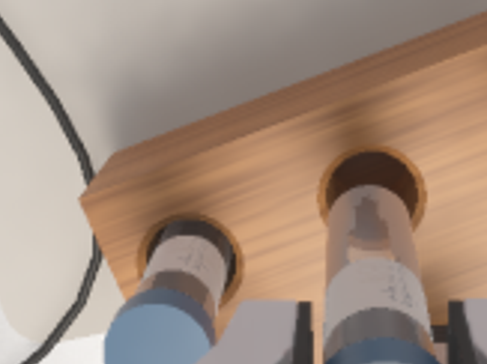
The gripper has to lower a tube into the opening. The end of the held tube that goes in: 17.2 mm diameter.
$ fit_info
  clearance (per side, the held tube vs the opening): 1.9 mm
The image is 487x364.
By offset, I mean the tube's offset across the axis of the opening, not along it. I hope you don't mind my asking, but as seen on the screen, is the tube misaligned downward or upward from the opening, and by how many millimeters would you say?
Upward, 1.3 mm
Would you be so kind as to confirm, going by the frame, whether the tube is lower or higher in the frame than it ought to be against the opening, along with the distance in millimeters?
Higher, 1.3 mm
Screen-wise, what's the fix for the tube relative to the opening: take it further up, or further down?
Take it further down on the screen.
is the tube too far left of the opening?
yes
